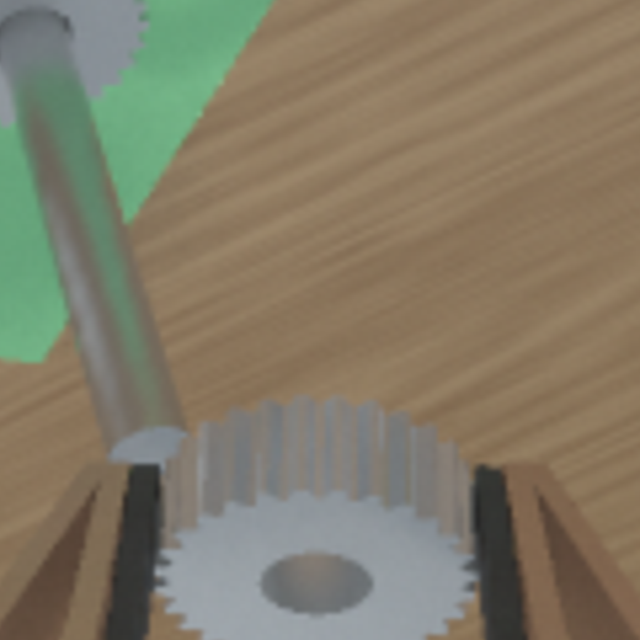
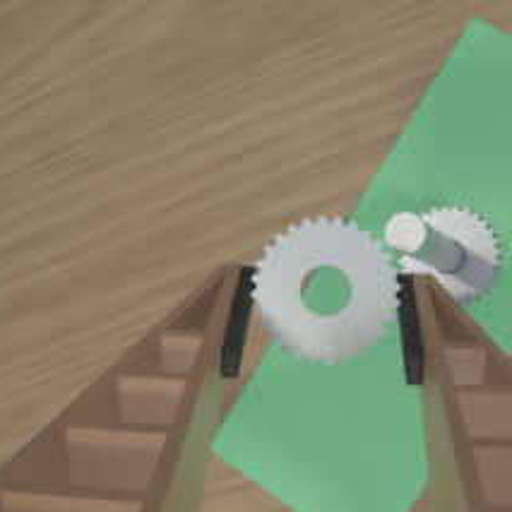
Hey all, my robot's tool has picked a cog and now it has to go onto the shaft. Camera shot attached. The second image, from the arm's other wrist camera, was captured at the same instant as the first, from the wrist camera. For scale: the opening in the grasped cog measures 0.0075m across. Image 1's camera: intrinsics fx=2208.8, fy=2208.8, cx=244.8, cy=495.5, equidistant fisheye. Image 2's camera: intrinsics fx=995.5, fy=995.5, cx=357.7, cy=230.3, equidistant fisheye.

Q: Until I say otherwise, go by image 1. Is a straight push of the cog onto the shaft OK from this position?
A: Not yet. Swing the cog's tail end 16 degrees to the right and 3 degrees away from the viewer, pivoting on its leading end. Move the cog 10.5 mm to the left and 9.1 mm away from the viewer. Then push it straight on.
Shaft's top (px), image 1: (151, 455)
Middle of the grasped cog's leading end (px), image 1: (316, 491)
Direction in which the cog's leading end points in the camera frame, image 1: [0.02, -0.81, 0.58]
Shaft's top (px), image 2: (405, 232)
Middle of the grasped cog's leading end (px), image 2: (325, 292)
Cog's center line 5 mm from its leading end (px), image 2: (325, 291)
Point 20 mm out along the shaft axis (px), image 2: (377, 217)
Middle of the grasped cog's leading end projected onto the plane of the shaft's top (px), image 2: (348, 296)
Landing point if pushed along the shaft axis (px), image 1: (265, 341)
